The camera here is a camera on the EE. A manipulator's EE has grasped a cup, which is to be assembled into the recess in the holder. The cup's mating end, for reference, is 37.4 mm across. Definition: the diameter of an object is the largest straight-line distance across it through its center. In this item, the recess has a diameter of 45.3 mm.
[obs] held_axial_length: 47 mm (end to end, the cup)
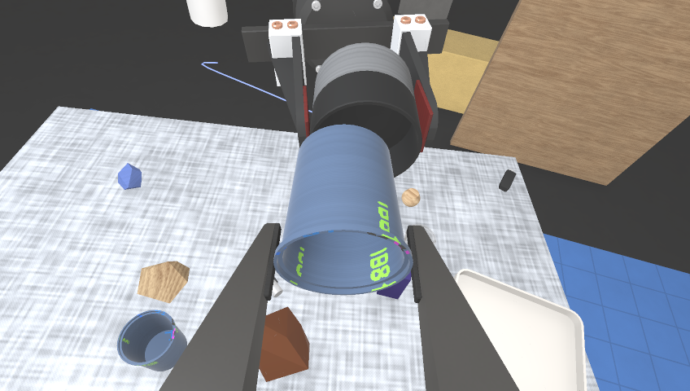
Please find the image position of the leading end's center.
(344, 161)
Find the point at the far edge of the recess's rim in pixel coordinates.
(364, 182)
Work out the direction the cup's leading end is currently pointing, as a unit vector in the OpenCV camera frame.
[0.00, -0.79, 0.61]
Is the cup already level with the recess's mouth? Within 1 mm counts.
no
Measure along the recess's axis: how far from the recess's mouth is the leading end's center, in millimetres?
10.5 mm
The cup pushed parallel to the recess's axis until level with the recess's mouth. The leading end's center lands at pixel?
(344, 143)
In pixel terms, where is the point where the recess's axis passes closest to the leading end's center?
(365, 166)
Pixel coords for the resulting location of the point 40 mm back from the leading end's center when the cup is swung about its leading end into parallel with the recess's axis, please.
(342, 248)
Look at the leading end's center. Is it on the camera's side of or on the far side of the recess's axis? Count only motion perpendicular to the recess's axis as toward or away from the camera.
camera's side
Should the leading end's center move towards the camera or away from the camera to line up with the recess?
away
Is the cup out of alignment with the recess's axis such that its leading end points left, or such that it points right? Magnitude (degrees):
left, 0.6°
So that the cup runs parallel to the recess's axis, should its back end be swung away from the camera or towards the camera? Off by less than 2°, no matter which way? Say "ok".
ok
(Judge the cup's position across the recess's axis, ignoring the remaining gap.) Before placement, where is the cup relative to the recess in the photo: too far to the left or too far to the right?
It's too far to the left.
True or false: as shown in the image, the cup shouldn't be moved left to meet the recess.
True
